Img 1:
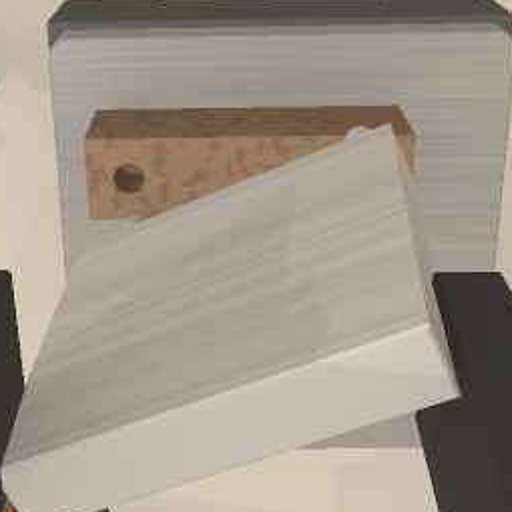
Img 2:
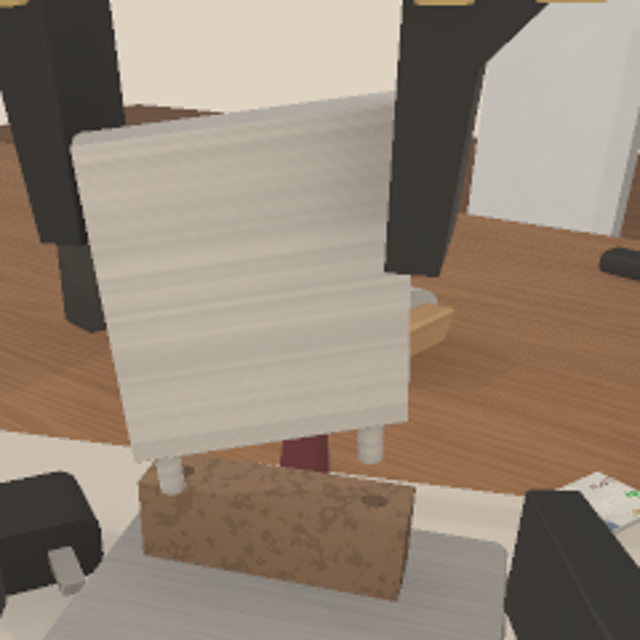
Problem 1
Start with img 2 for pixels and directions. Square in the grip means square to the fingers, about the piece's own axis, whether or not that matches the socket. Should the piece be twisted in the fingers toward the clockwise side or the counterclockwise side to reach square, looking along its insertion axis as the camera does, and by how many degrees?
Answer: the clockwise side, 25 degrees
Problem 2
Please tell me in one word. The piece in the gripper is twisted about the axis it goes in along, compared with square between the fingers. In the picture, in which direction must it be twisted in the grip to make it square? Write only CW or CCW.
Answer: CW
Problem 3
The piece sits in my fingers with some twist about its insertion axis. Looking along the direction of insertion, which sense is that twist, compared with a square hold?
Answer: Counterclockwise
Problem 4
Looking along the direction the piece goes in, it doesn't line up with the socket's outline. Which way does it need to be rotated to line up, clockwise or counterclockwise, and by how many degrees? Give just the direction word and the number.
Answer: clockwise 24
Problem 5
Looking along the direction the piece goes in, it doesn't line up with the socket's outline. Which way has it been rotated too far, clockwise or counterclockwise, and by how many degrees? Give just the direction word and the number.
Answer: counterclockwise 24
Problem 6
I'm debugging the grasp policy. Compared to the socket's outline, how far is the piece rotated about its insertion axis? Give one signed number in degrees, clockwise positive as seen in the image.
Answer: -24°
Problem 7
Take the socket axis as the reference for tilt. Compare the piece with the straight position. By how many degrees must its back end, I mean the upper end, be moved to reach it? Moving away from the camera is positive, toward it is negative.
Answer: +4°
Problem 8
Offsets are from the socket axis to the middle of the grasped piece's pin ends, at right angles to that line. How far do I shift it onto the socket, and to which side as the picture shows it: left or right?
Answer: 0.7 mm to the right
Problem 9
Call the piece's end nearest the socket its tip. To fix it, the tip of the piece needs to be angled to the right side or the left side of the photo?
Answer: It needs to be angled to the left side.
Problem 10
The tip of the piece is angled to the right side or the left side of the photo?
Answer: It is angled to the right side.
